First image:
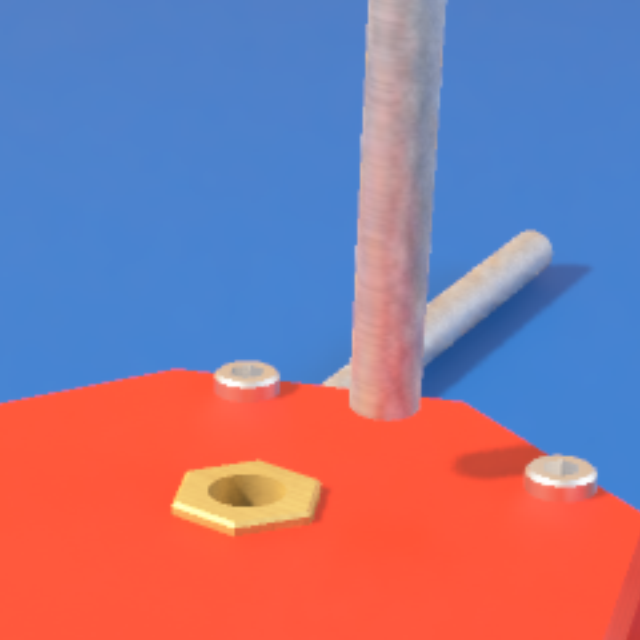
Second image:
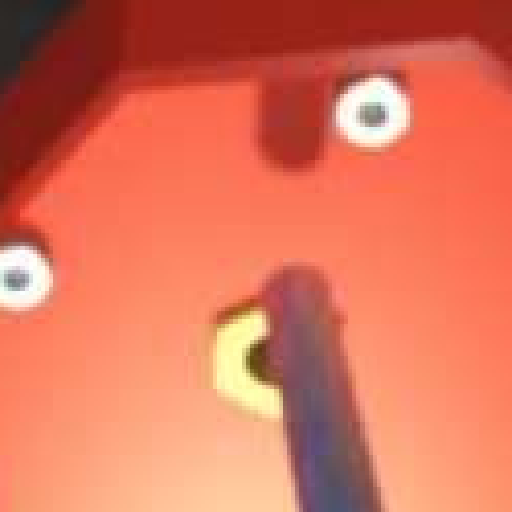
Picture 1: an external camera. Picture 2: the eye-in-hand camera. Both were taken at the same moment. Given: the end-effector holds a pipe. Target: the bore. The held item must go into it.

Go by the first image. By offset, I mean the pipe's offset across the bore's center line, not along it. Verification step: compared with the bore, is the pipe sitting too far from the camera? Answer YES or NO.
YES

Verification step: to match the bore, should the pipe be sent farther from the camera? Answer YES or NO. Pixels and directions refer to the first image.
NO

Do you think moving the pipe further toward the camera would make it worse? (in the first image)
No

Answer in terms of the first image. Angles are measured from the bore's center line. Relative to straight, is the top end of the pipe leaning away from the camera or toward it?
It leans 5 degrees toward the camera.

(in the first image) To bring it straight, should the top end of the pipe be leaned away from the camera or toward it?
Lean it 5 degrees away from the camera.

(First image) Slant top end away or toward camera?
away

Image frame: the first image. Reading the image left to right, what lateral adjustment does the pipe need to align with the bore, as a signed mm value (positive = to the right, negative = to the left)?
-12.9 mm

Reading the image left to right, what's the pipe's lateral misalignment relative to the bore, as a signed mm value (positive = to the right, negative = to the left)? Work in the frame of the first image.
+12.9 mm
